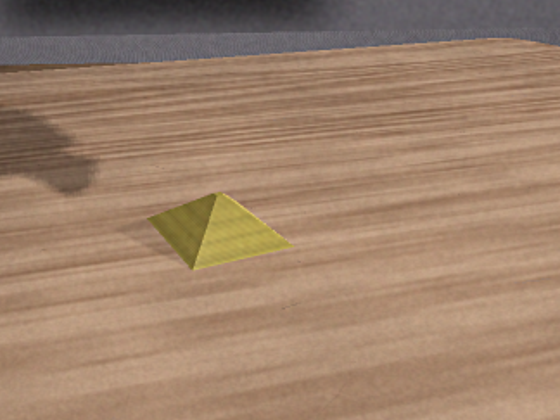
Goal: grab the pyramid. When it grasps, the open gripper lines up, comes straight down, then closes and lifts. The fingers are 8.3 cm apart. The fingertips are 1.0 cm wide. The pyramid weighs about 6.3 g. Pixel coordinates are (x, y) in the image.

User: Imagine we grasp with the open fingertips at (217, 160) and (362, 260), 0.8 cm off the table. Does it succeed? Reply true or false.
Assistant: false
